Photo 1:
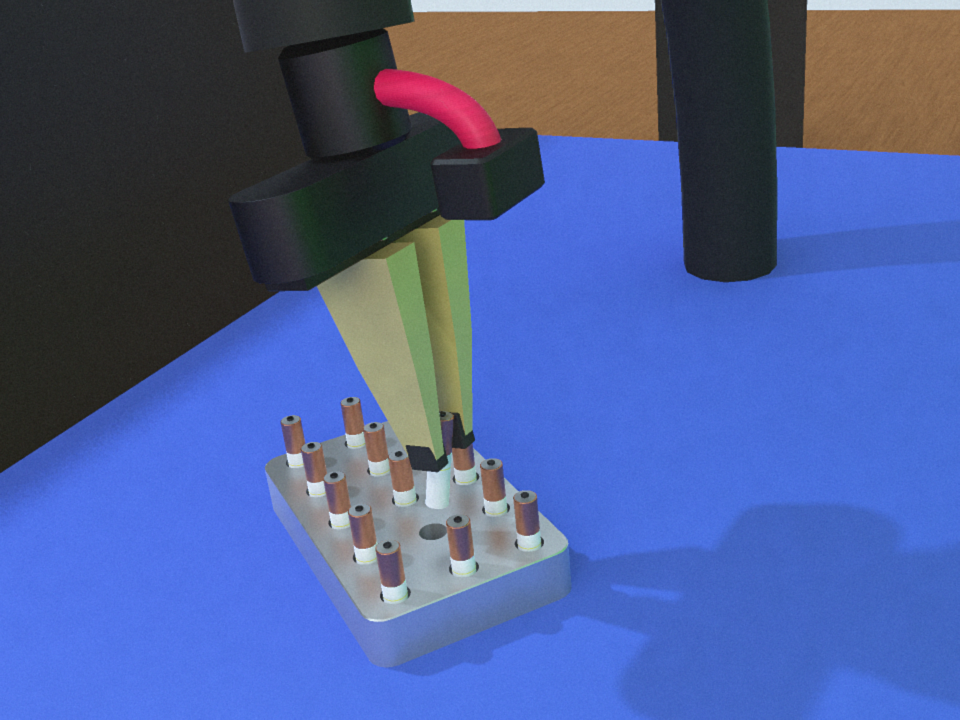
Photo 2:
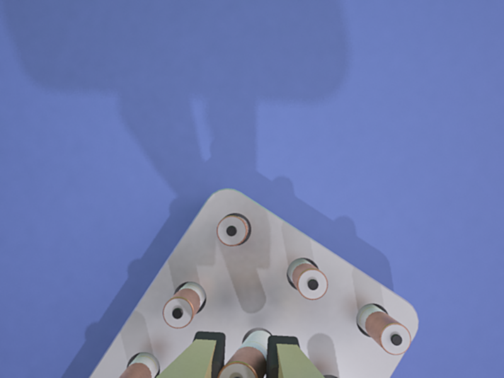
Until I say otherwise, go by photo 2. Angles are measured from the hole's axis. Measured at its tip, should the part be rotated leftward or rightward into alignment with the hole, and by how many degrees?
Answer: Leftward, 8.1°

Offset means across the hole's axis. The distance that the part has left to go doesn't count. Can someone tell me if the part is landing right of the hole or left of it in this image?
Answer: It's landing right of it.

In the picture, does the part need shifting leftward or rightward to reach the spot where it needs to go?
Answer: It needs shifting leftward.

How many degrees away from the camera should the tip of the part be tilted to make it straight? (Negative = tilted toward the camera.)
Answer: -6.0°

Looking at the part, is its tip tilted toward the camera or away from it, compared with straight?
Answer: away

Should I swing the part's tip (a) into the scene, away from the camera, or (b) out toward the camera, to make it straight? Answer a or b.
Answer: b

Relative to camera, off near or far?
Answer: Near

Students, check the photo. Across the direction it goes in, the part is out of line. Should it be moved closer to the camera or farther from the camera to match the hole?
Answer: Farther
